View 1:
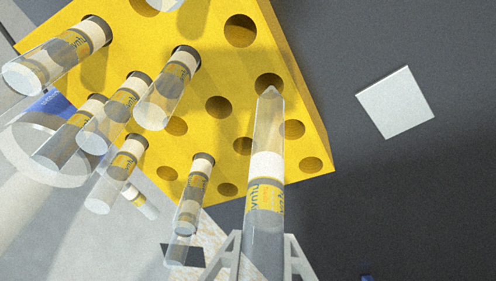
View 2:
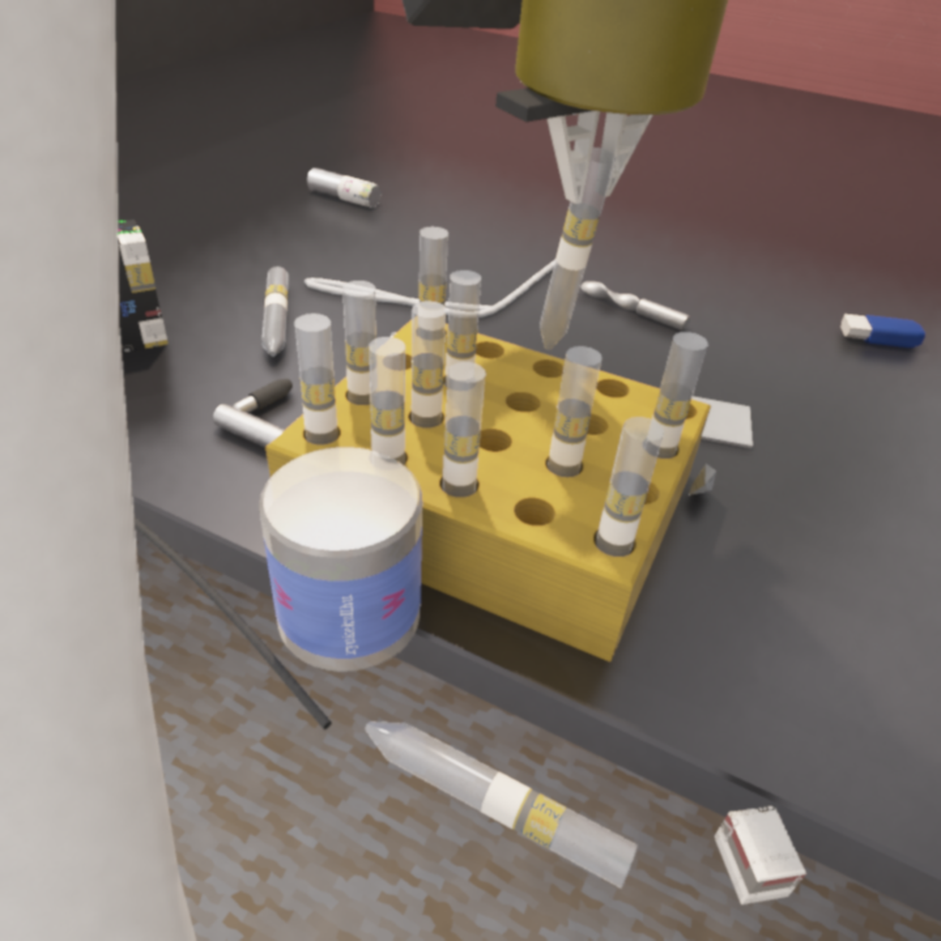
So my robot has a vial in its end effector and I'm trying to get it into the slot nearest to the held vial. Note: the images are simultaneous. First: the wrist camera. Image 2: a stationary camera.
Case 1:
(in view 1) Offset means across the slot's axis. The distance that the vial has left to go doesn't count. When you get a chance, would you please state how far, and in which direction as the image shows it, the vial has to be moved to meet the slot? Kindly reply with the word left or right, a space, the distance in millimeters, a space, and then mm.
left 1.6 mm
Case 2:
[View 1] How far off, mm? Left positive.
-1.6 mm
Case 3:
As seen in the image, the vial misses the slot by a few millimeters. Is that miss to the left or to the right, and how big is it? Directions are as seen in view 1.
To the right, 1.6 mm
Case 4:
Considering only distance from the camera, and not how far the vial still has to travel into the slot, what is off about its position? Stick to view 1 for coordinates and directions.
It is too close to the camera
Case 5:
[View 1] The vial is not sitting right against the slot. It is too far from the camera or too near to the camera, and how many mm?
Too near to the camera, by 4.8 mm.
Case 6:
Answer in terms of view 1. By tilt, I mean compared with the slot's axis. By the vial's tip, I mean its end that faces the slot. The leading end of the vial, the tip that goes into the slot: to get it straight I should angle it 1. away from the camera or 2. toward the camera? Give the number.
1
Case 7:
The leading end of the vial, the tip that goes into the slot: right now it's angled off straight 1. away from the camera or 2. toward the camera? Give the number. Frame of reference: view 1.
2
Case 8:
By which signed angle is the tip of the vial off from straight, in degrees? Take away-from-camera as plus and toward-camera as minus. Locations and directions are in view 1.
-8°
